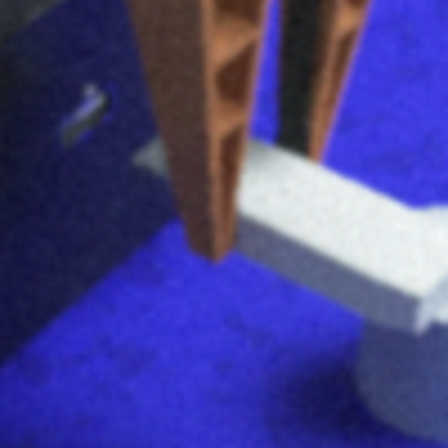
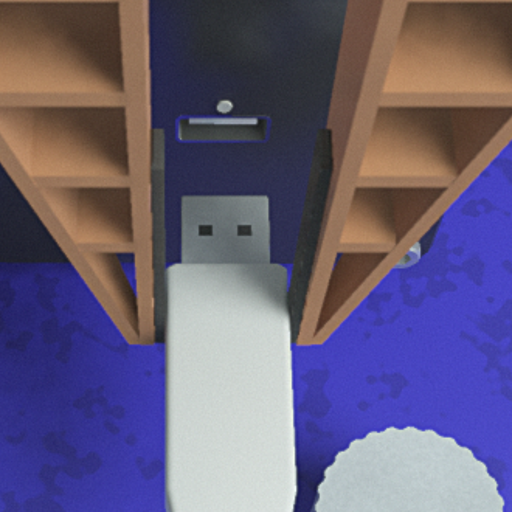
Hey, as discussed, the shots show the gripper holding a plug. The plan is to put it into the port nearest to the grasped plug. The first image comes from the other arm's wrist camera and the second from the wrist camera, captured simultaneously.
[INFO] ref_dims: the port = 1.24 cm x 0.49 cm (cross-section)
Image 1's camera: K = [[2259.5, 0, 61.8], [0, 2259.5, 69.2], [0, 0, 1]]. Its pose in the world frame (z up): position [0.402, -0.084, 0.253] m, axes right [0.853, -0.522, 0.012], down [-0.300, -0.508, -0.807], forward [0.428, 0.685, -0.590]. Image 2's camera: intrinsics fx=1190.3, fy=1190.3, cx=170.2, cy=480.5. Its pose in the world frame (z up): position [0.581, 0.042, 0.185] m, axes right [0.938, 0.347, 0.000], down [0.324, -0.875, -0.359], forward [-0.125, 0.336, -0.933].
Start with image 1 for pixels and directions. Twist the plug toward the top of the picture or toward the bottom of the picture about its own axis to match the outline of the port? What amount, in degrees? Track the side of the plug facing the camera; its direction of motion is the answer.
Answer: 0.0 degrees

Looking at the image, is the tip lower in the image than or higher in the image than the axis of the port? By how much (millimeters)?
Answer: 0 mm

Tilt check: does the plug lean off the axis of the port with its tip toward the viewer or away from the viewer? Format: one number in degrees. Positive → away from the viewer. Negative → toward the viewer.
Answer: -0.2
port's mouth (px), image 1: (87, 118)
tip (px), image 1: (154, 150)
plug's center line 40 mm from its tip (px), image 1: (383, 261)
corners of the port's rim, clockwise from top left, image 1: (62, 125), (112, 86), (111, 112), (61, 151)
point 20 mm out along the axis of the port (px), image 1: (194, 170)
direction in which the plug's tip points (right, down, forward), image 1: [-0.79, -0.37, 0.49]
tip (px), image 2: (223, 204)
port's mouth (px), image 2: (222, 129)
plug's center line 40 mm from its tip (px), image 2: (228, 471)
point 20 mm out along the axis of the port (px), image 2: (224, 249)
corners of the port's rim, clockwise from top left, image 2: (179, 118), (267, 118), (265, 140), (179, 140)
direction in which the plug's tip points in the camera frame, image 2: [0.00, -0.93, 0.36]
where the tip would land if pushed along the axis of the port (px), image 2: (222, 128)
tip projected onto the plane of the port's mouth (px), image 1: (87, 118)
